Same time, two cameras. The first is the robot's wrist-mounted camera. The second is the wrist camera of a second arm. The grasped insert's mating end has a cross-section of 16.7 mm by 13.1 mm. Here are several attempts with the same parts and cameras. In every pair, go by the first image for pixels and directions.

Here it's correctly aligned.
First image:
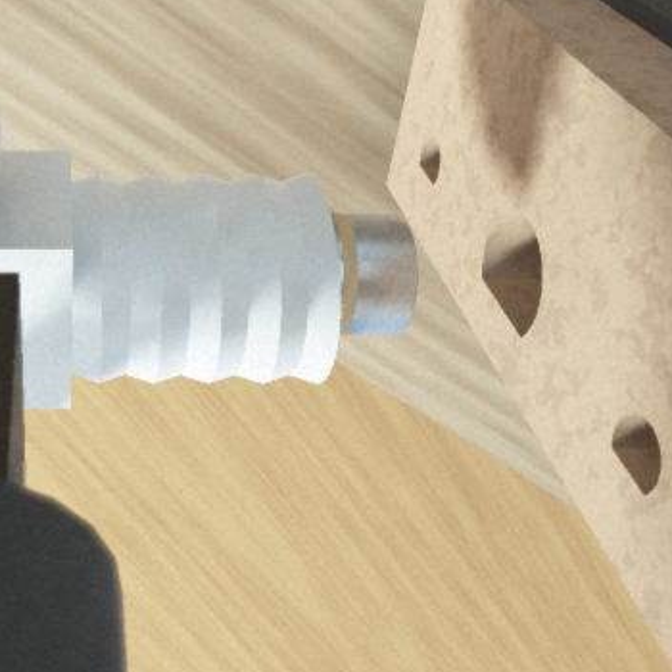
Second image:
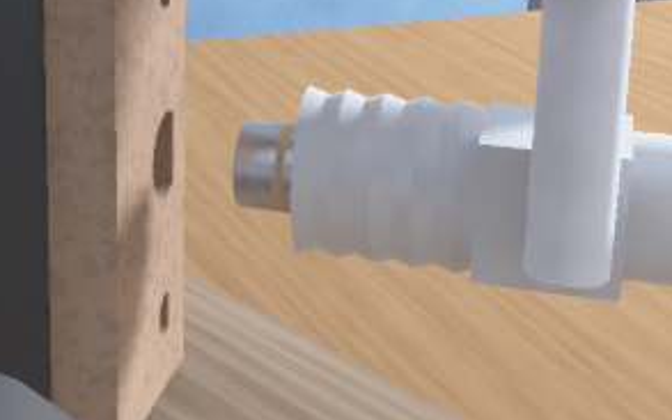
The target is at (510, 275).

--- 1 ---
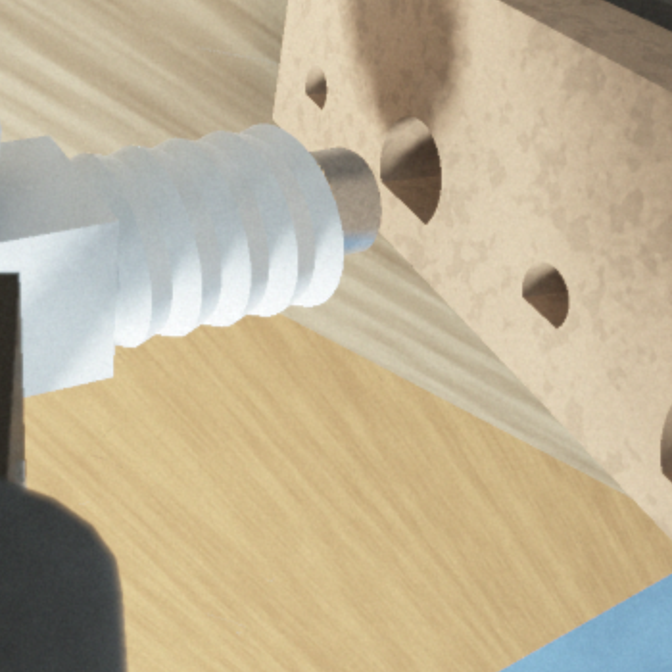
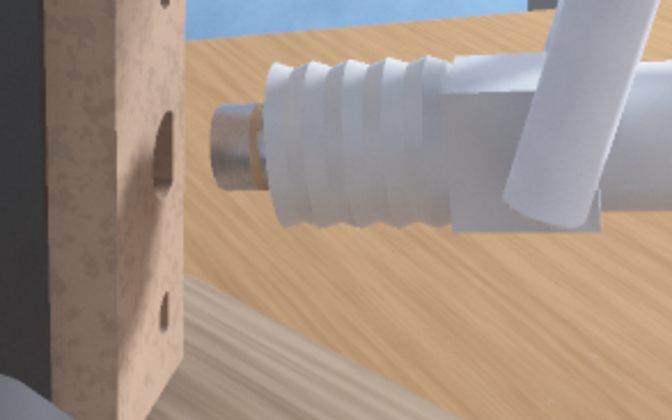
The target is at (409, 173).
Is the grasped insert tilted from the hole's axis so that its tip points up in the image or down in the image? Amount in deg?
up, 4°
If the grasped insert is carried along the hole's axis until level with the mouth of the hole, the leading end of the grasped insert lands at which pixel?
(411, 194)

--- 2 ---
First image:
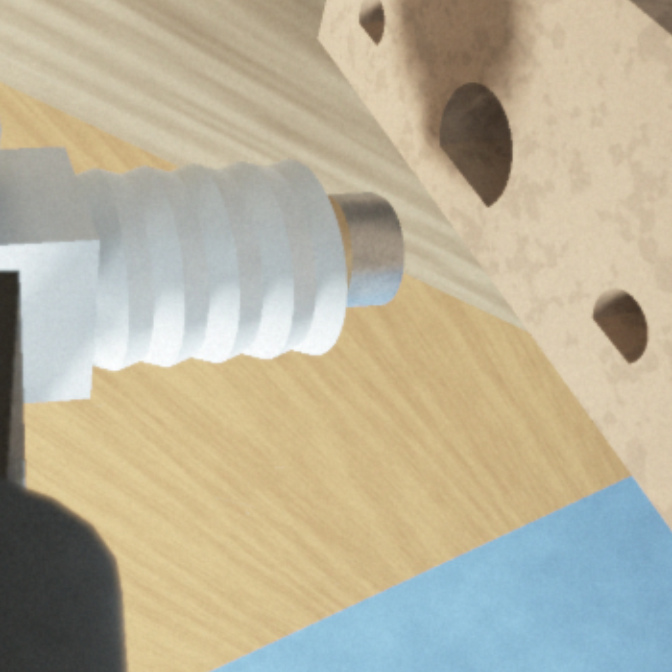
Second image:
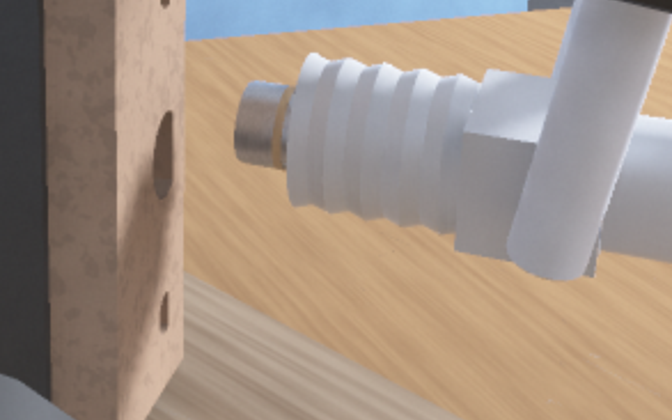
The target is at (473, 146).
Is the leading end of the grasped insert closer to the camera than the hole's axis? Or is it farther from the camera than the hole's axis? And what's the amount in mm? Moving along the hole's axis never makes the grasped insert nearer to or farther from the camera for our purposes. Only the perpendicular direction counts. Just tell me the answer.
farther, 7.0 mm
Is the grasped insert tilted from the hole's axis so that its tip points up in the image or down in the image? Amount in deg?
down, 4°
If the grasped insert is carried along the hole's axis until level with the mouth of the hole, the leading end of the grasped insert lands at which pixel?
(457, 238)

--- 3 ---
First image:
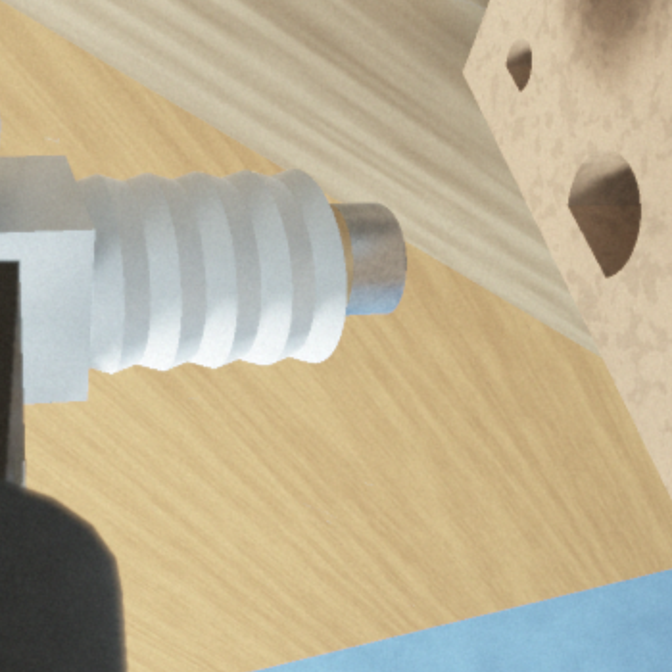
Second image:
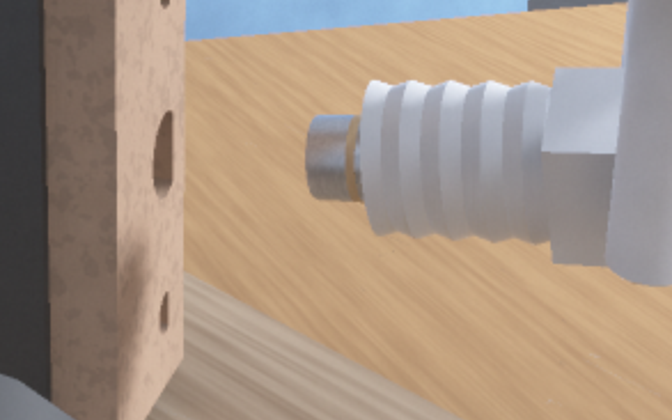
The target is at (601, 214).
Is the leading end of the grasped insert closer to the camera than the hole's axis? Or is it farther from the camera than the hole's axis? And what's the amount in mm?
farther, 7.1 mm
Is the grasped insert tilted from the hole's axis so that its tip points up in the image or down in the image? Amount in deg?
up, 2°
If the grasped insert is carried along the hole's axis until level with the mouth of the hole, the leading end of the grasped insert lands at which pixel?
(572, 258)
